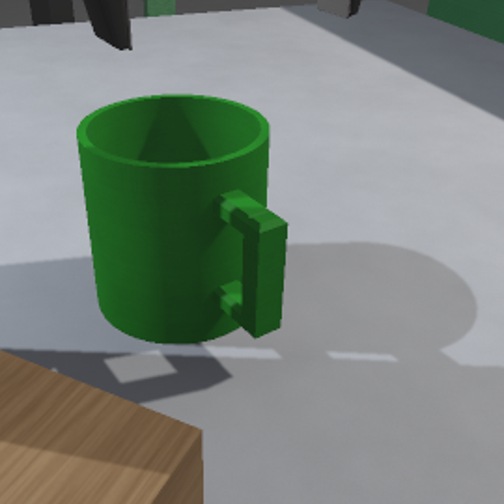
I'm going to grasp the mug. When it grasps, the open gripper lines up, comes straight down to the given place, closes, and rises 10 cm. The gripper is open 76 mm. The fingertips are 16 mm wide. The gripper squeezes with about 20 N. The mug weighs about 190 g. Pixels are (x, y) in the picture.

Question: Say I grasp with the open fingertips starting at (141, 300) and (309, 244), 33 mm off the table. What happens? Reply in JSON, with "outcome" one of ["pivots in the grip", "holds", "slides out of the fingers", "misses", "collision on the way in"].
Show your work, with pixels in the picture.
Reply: Way in: clear.
The fingers overlap it by 46 mm from their tips.
Width at the pads: 18 mm
Once gripped, the pads press on it head-on.
Weight: about 190 g
Center of mass: (185, 233), 29 mm horizontally from the middle of where it's gripped
The pads can hold that.
Answer: {"outcome": "holds"}
